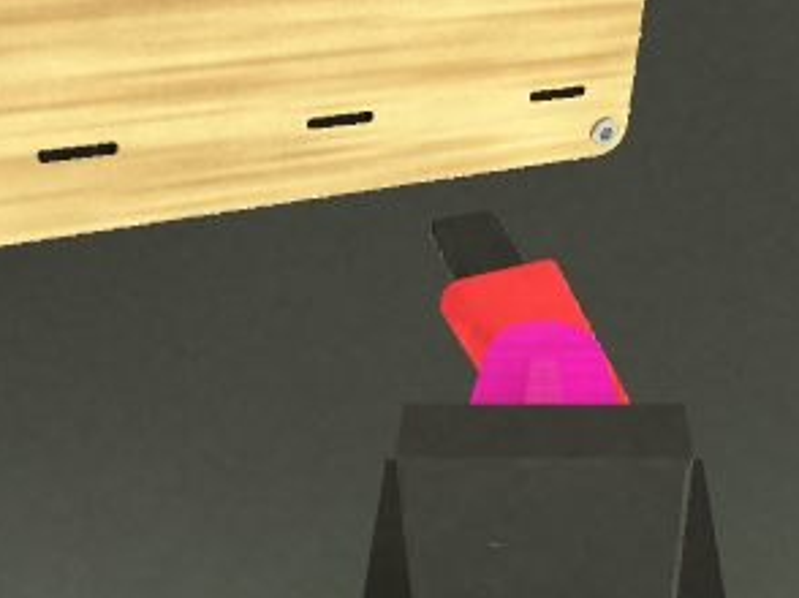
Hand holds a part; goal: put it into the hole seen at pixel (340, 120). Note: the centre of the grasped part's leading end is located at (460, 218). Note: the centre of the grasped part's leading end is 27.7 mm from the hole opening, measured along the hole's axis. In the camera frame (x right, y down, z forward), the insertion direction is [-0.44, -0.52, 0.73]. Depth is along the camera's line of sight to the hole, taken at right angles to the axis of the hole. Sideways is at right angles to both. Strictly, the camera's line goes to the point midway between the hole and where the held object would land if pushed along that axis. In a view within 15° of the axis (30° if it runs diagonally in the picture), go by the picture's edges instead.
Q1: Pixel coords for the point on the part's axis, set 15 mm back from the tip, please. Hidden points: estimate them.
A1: (499, 286)

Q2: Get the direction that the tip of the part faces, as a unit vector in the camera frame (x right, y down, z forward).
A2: [-0.42, -0.67, 0.62]

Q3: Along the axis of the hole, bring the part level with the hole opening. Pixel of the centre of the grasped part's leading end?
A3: (399, 138)

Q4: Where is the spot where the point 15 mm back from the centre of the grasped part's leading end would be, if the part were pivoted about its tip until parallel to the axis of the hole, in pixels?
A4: (500, 271)

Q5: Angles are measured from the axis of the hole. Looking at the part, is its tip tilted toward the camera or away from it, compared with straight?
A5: toward

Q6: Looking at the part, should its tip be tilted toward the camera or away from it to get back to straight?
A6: away

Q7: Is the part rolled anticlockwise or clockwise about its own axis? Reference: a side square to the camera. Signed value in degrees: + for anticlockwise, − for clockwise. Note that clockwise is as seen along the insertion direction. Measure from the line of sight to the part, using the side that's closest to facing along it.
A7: -26

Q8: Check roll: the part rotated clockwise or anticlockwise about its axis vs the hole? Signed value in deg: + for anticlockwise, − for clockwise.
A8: 2

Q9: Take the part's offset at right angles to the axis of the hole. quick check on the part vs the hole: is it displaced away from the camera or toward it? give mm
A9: away from the camera, 9.4 mm

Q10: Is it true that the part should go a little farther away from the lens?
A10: No

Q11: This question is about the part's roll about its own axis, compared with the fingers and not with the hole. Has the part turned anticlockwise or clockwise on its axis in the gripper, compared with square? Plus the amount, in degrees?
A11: 3° clockwise

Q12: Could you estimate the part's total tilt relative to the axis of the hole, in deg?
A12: 11
